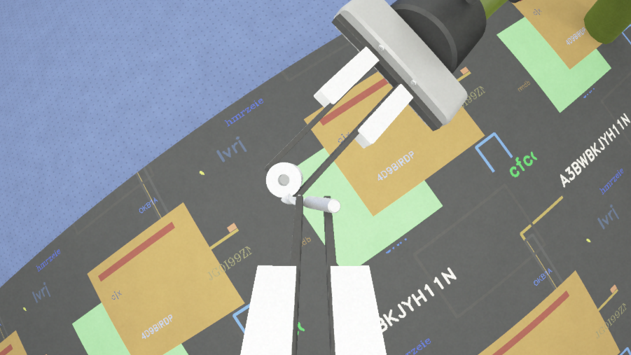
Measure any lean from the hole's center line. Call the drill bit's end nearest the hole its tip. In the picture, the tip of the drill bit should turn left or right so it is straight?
right
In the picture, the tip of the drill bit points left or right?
left
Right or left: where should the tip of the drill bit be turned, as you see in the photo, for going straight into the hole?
right
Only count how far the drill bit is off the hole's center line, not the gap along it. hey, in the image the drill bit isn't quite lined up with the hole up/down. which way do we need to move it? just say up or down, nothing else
up
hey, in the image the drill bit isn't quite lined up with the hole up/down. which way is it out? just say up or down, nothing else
down
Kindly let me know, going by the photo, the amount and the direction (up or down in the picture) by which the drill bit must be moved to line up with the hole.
Up, 9.9 mm
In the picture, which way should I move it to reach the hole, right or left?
left
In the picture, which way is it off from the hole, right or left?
right
